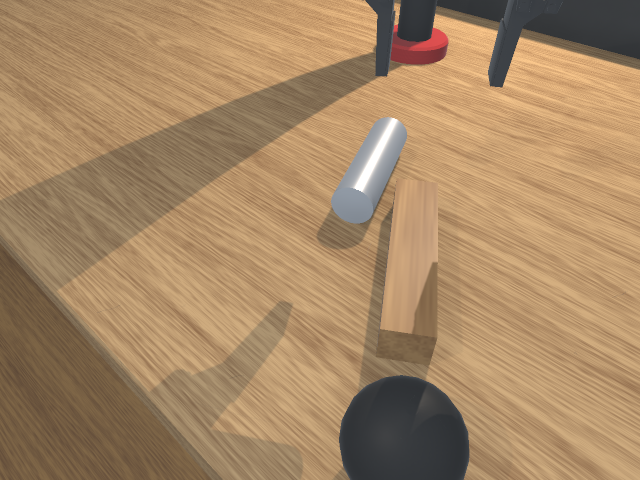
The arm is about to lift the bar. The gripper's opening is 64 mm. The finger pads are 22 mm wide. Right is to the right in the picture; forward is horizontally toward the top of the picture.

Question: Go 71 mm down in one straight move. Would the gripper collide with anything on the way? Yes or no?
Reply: No
